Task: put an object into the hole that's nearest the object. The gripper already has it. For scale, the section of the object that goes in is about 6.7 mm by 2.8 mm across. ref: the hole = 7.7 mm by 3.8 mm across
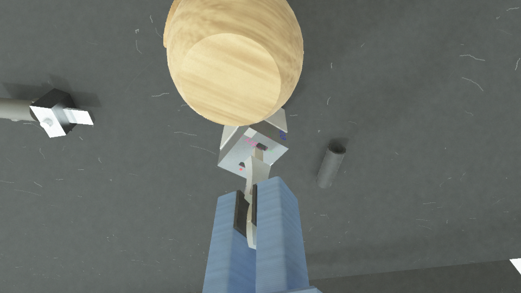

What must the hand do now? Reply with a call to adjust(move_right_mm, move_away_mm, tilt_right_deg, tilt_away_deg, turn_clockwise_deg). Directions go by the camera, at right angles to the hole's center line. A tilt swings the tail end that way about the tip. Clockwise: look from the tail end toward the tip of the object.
adjust(2.7, -2.0, 0, 0, -3)

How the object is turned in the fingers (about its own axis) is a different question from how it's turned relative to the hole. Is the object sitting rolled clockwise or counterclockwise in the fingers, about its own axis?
Counterclockwise

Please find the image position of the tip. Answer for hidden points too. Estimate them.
[257, 150]

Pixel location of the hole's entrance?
[262, 146]

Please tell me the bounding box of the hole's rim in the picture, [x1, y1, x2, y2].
[255, 142, 268, 151]

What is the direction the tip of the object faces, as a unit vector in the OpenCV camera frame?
[0.00, -0.67, 0.74]

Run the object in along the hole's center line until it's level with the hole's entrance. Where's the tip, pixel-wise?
[257, 149]

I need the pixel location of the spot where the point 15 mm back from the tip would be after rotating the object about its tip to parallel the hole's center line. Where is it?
[257, 167]
